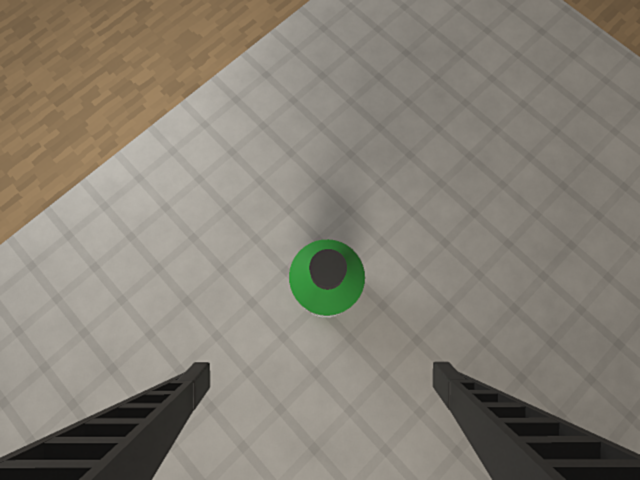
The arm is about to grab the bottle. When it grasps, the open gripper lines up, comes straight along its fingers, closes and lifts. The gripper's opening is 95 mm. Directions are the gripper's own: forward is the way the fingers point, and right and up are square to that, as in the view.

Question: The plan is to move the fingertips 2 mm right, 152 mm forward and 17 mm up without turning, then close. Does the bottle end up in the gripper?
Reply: Yes
